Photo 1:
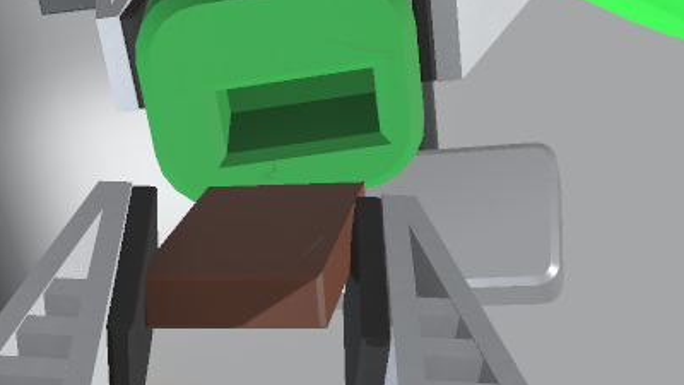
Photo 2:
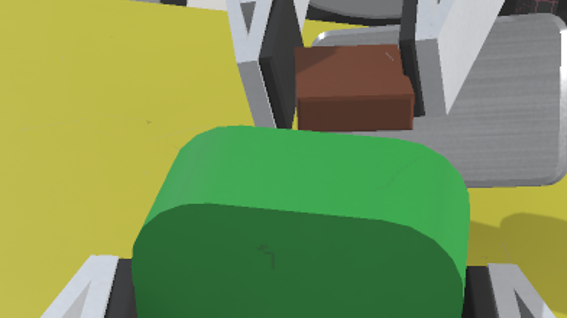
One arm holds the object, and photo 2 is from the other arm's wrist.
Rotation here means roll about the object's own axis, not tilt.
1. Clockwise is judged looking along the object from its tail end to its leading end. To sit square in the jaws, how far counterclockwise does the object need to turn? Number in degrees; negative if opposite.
-9
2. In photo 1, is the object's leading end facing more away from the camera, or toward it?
away
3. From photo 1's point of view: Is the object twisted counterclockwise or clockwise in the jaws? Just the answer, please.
counterclockwise
